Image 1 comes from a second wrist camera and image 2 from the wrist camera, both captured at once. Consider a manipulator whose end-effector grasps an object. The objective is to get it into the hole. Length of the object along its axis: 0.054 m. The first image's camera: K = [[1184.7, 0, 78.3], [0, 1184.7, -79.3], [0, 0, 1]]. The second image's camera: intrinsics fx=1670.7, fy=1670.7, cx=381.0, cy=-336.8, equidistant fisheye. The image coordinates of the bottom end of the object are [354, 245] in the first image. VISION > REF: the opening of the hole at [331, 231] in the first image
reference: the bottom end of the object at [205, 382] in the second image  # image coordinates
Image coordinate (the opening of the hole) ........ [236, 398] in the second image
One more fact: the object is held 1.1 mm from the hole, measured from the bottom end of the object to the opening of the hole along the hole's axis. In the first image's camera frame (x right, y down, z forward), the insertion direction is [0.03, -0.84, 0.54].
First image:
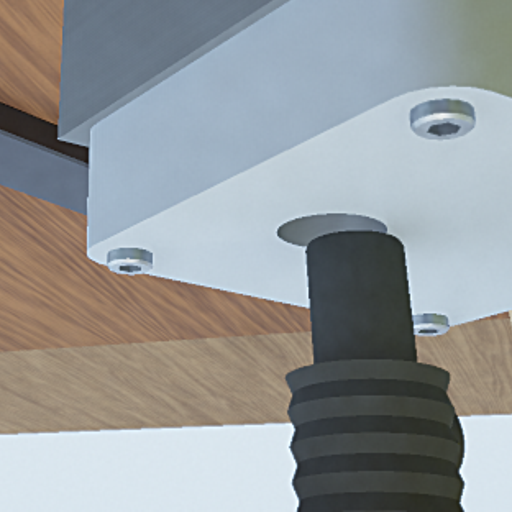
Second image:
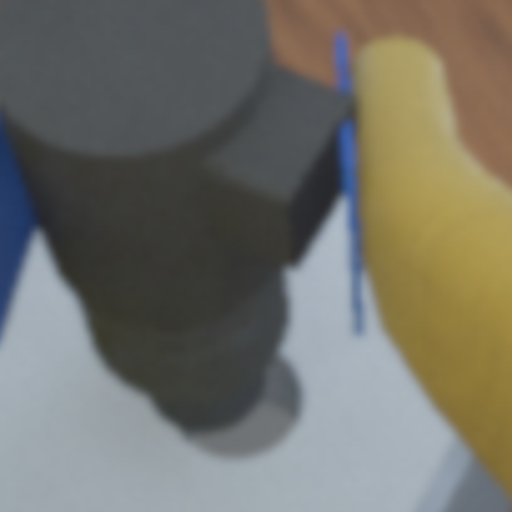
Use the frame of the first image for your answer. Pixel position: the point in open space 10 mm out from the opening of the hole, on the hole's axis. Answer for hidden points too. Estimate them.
[339, 321]

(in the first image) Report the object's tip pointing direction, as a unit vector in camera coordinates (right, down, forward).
[0.03, -0.84, 0.54]

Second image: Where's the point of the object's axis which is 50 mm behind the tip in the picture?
[133, 73]

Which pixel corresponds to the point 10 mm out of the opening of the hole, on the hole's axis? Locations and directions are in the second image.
[226, 352]

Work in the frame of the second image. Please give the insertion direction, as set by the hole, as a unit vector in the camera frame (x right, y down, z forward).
[0.01, 0.76, 0.65]

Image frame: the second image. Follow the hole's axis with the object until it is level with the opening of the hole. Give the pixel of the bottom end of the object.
[206, 386]

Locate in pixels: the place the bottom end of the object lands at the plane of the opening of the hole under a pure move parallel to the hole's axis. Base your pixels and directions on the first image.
[353, 236]

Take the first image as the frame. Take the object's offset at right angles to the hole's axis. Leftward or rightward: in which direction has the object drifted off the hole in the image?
Rightward

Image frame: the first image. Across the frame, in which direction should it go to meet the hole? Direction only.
left

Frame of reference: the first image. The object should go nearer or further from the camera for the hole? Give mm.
Nearer, 1.8 mm.

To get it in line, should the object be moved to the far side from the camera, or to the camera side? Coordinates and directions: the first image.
To the camera side, 1.8 mm.
